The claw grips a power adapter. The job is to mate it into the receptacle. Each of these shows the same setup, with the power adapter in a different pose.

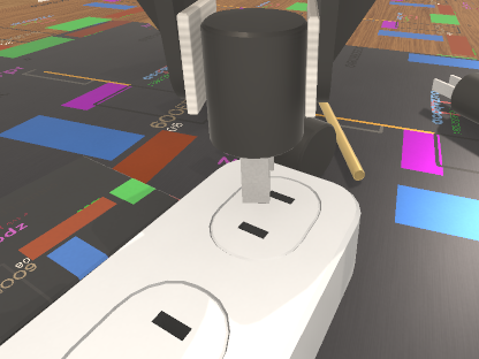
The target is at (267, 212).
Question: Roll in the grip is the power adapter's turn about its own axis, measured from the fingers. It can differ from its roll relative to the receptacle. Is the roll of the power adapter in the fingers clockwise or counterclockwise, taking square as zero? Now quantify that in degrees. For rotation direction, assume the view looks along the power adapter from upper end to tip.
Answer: 0.0 degrees
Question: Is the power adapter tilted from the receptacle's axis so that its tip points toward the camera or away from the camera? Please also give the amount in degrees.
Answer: Toward, 0.2 degrees
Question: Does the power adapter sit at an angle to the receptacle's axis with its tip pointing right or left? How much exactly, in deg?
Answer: Left, 0.2 degrees
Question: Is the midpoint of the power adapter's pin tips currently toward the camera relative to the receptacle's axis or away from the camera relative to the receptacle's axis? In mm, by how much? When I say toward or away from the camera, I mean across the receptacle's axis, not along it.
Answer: Away, 5.3 mm

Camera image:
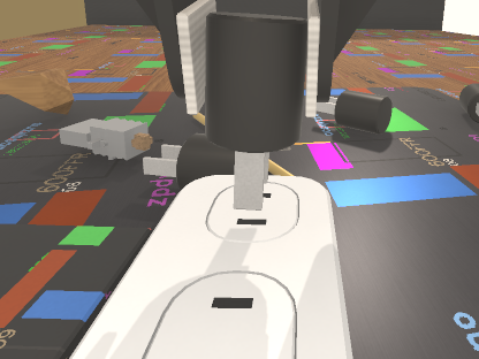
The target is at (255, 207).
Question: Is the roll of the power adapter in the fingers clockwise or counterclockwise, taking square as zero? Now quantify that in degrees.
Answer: 0.0 degrees
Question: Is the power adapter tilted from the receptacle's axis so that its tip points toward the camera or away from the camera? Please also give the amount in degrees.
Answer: 0.0 degrees
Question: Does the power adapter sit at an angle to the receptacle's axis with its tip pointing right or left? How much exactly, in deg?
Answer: Left, 2.5 degrees
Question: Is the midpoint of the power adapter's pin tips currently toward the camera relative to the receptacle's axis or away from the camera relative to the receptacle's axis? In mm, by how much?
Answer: Toward, 6.4 mm

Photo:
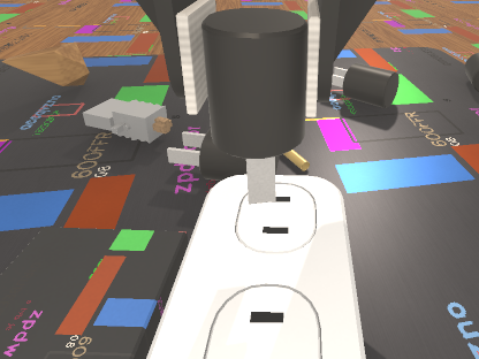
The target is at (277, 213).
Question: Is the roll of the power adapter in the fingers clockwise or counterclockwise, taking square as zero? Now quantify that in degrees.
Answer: Counterclockwise, 10.4 degrees
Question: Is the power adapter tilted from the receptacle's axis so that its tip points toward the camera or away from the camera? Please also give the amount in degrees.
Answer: 0.0 degrees
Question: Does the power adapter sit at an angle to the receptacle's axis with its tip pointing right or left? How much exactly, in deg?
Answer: 0.0 degrees
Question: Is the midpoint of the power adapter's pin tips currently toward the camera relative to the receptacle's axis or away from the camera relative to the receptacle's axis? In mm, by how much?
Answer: Toward, 8.4 mm

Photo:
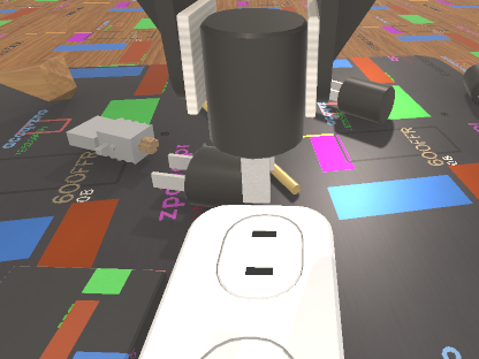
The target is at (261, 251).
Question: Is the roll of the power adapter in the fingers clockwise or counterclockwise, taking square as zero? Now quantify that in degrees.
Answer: 0.0 degrees
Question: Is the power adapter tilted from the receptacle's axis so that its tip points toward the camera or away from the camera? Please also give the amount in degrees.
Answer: 0.0 degrees
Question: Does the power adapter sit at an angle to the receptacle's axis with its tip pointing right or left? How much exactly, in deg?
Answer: 0.0 degrees
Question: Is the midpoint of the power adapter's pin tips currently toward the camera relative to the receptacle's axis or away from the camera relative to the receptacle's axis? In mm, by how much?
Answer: 0.0 mm

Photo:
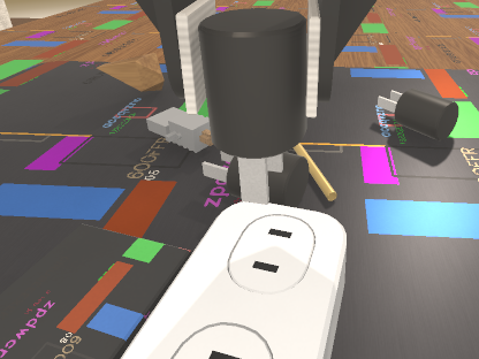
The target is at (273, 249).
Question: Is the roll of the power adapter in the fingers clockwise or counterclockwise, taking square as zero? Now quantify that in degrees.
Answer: Clockwise, 11.8 degrees
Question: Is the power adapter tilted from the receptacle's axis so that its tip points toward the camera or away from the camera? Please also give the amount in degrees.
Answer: 0.0 degrees
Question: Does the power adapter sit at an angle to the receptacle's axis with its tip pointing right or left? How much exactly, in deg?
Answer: Left, 0.1 degrees
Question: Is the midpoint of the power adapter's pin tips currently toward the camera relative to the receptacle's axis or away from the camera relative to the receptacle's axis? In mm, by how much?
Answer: Toward, 4.6 mm

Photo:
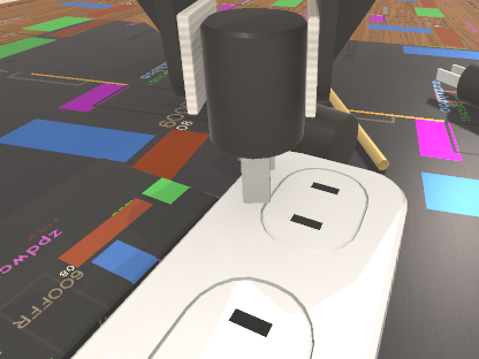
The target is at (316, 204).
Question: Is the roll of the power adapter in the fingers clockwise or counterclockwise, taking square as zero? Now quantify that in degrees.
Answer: 0.0 degrees
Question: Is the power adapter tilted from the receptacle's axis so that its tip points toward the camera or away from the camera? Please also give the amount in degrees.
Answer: 0.0 degrees
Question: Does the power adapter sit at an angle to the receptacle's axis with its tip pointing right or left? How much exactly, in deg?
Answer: 0.0 degrees
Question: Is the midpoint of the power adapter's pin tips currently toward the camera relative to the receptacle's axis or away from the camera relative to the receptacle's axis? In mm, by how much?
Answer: Away, 6.2 mm

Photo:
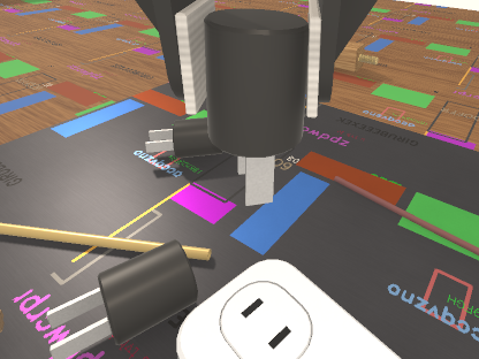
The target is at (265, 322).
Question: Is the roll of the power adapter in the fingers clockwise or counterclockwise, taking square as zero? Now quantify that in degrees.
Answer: Counterclockwise, 17.2 degrees
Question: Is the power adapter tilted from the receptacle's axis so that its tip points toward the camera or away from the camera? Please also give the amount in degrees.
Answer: Toward, 2.2 degrees
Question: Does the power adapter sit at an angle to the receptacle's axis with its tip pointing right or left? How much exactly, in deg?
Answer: Left, 2.8 degrees
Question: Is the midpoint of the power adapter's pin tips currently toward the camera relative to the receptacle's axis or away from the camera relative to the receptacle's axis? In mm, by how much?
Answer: Away, 2.1 mm

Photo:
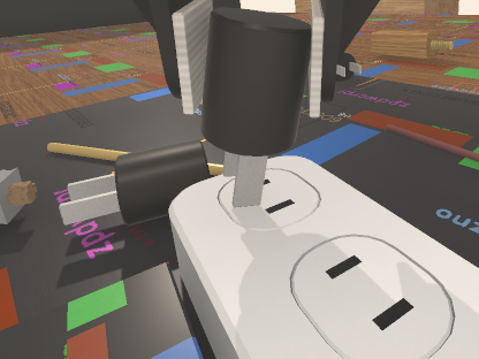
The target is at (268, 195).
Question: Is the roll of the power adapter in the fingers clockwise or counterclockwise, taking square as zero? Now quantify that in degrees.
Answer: Counterclockwise, 21.4 degrees
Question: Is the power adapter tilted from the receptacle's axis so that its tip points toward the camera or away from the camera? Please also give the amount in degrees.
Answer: Away, 4.3 degrees
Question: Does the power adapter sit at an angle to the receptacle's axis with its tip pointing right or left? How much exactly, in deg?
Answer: Left, 12.6 degrees
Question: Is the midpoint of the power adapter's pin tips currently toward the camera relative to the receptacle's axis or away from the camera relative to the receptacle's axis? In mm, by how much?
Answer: Toward, 2.5 mm
